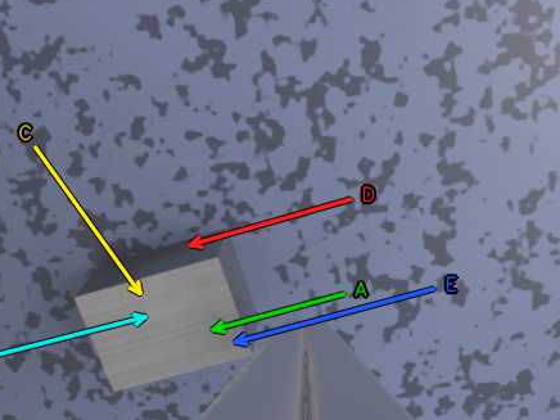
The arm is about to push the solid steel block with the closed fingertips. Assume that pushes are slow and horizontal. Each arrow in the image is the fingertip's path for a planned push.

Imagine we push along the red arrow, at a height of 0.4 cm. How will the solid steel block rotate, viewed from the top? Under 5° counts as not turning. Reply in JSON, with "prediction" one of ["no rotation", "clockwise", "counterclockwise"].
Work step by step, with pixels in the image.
The push goes from (350, 199) to (190, 244).
In the image, it goes mostly left.
The center of mass is at (172, 307). Projected to the push's height, it's at (176, 297).
The push's line passes above the center of mass.
Pushing left, above the center of mass, turns it counterclockwise.
Answer: {"prediction": "counterclockwise"}
